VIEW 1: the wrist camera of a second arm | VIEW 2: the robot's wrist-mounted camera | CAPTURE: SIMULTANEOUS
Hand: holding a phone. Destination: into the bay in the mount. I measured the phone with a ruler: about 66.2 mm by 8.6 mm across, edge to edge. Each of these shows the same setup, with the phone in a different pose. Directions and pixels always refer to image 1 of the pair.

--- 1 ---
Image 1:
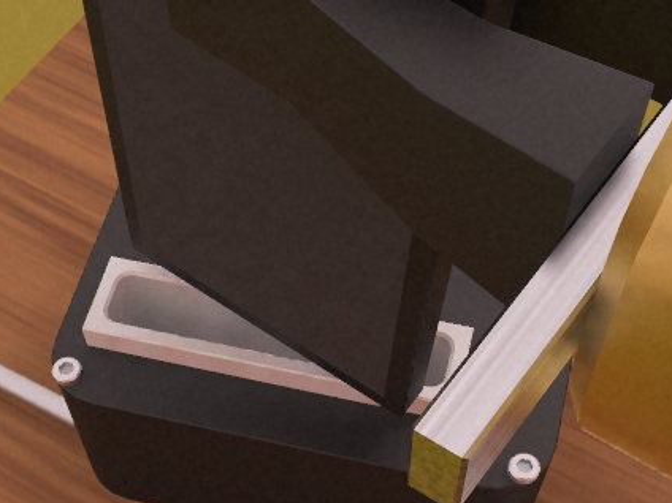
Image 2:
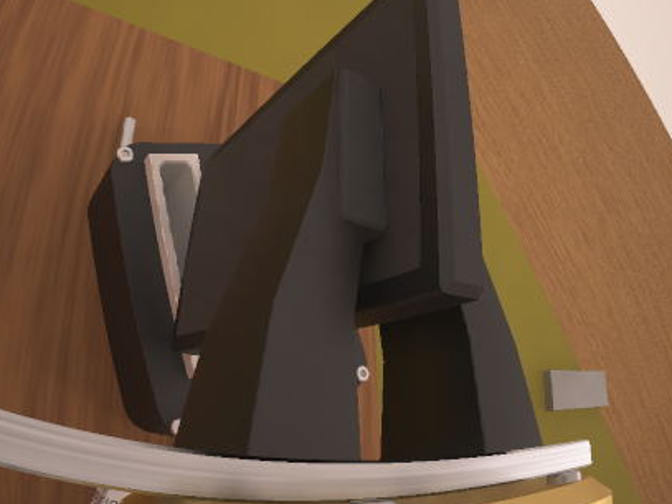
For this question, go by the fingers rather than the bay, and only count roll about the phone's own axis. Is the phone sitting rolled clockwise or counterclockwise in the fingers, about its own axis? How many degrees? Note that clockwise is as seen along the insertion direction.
0°
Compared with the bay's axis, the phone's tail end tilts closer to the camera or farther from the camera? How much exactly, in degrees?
Closer, 2°
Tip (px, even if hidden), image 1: (273, 317)

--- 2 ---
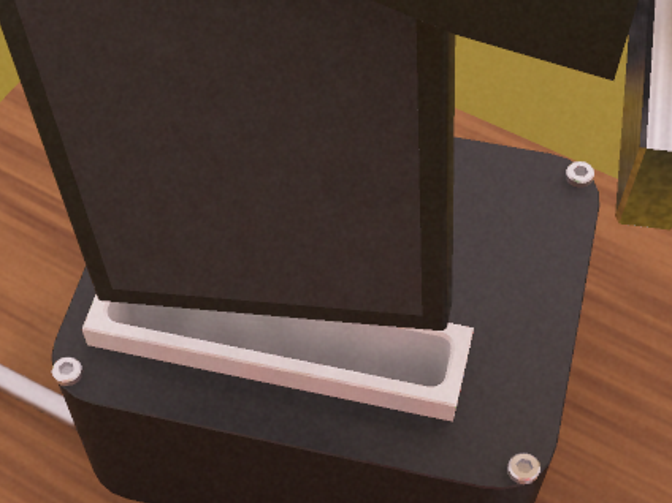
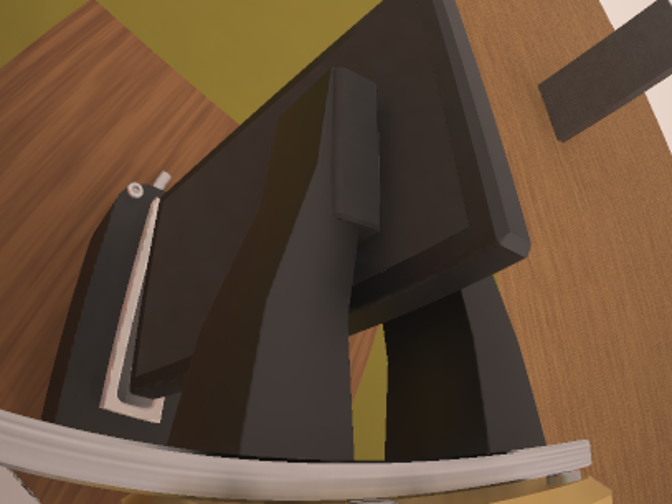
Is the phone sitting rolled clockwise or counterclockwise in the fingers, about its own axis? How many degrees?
Clockwise, 1°
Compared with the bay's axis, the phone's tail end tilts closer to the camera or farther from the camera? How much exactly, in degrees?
Farther, 9°
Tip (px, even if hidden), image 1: (271, 303)
